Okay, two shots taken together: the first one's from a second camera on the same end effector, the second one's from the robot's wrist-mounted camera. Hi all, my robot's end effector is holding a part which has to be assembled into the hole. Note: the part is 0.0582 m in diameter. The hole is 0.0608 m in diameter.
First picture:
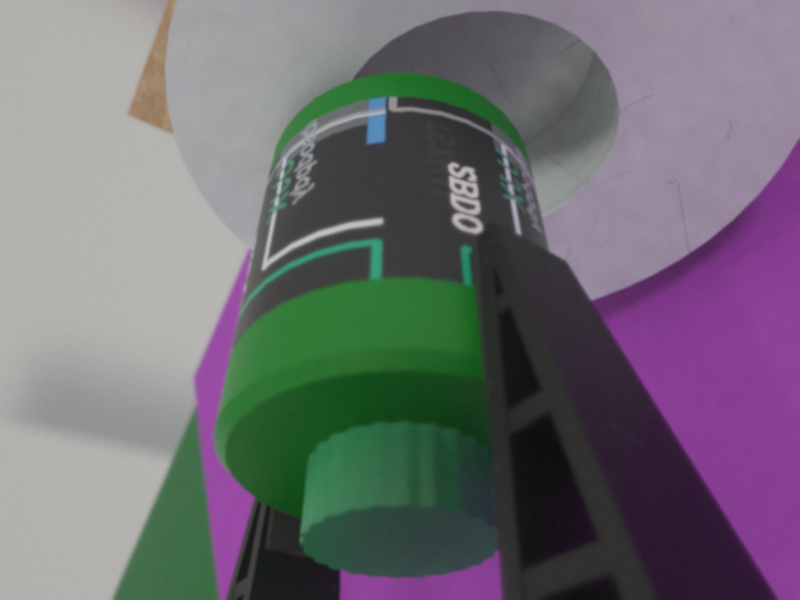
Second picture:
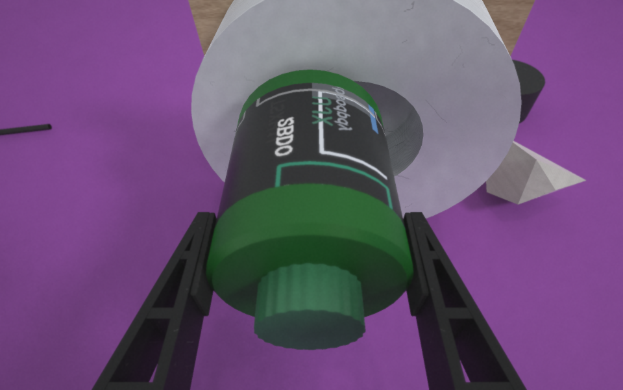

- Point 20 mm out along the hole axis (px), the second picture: x=349, y=177
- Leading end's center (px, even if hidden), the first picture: x=400, y=185
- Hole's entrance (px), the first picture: x=475, y=142
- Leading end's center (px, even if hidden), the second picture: x=310, y=132
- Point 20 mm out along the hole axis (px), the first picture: x=480, y=209
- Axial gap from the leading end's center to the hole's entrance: 3.9 mm
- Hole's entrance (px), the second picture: x=350, y=142
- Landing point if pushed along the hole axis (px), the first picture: x=400, y=174
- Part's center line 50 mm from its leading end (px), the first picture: x=400, y=367
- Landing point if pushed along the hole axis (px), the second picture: x=311, y=126
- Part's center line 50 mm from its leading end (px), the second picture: x=309, y=233

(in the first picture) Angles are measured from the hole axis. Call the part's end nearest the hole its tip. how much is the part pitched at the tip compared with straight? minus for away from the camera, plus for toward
-5°

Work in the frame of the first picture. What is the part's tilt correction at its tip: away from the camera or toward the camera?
The tip needs 5° toward the camera.

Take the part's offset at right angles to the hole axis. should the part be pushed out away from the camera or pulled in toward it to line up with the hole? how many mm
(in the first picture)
pulled in toward the camera, 8.3 mm
